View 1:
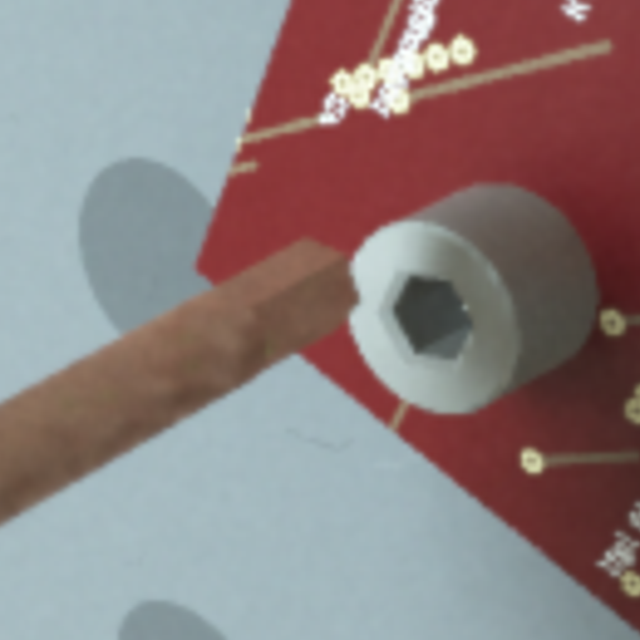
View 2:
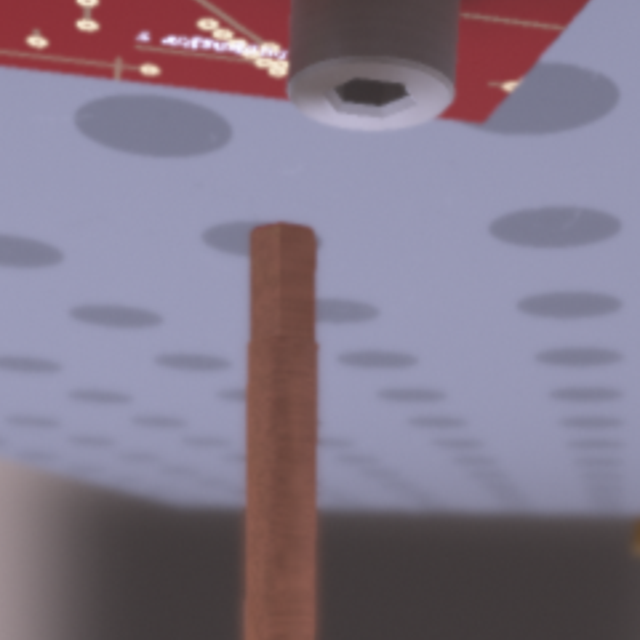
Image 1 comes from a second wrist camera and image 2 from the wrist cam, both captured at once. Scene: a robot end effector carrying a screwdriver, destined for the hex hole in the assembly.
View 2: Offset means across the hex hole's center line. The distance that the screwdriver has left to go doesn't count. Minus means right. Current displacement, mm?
7.2 mm
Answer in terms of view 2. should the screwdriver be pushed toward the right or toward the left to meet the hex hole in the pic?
toward the right
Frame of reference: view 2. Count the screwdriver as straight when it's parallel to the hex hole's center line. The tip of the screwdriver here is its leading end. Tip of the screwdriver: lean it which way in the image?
Right
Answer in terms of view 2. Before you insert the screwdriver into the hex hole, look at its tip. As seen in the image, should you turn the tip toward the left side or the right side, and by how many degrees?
The right side, 2 degrees
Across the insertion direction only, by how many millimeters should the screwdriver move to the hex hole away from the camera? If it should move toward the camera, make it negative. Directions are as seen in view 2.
-1.3 mm
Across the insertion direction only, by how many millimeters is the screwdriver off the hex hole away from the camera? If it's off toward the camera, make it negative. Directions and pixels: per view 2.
+1.3 mm
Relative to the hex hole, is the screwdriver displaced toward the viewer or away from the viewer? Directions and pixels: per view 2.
Away from the viewer
